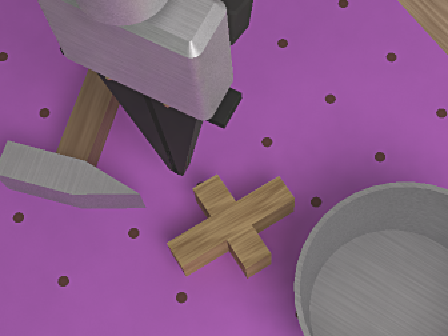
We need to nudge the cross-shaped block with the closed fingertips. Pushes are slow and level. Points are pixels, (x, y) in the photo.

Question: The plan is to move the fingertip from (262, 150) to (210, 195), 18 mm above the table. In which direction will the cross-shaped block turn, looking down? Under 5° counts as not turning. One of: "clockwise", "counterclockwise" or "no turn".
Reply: counterclockwise
